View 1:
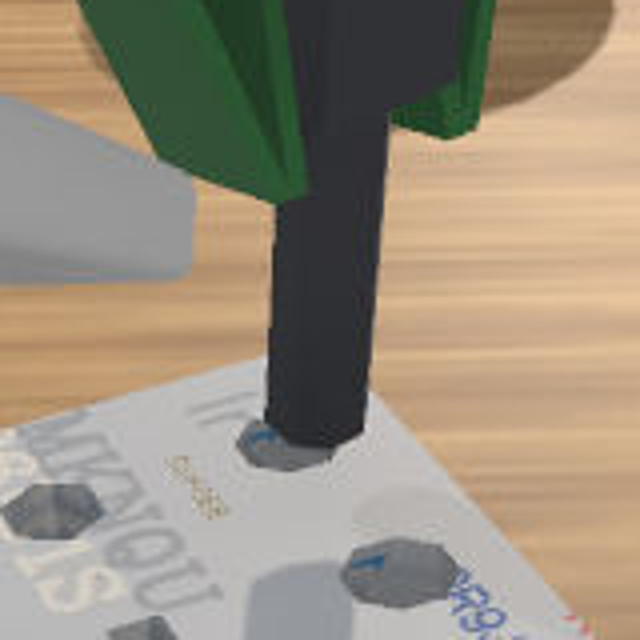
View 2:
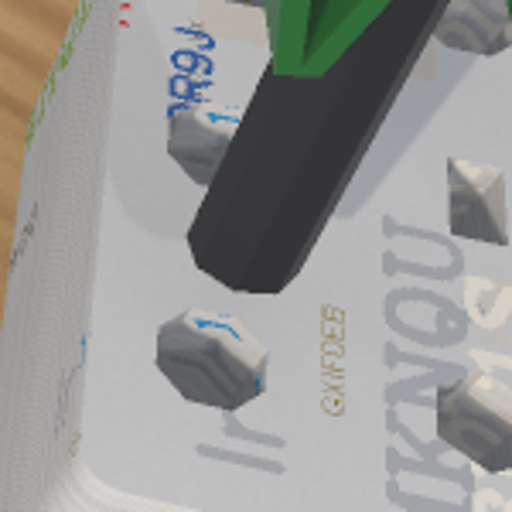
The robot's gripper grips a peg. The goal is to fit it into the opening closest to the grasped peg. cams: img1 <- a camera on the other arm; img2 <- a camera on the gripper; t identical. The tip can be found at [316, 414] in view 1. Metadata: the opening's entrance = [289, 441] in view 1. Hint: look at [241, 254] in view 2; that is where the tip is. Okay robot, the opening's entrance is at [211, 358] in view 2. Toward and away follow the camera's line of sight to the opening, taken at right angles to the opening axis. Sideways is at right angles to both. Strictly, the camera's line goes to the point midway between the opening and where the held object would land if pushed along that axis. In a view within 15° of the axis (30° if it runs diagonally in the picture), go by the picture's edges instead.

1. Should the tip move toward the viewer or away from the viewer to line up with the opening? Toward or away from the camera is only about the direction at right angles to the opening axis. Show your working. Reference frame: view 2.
View 2: tip at [241, 254], opening at [211, 358]
View 1: tip at [316, 414], opening at [289, 441]
Let g be the gap along the axis, d the offset away from view 2's camera, and s the offset to the right in view 2
s ≈ -3.1 mm
In view 2 it looks 9.4 mm out along the axis: 0.58 g + 0.82 d + 0.01 s = 9.4
In view 1 it looks 2.5 mm out along the axis: 0.83 g - 0.55 d + 0.03 s = 2.5
Solving: g = 7.3 mm, d = 6.3 mm
Answer: toward

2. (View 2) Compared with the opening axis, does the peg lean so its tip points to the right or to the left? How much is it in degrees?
right, 6 degrees

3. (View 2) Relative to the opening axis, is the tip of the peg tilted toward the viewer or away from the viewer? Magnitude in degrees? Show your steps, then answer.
If it were straight, the peg would be seen about 38° from end-on
It's seen about 49° from end-on
Its tail end leans 49 - 38 = 11° away from the viewer, so its tip points toward the viewer
Answer: toward, 11 degrees
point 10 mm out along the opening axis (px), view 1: [283, 356]
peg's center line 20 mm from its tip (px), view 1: [326, 255]
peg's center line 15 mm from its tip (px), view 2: [303, 134]
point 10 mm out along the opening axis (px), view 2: [251, 305]
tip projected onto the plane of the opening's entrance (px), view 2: [214, 294]
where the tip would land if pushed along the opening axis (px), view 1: [319, 477]

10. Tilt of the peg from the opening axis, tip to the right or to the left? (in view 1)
left
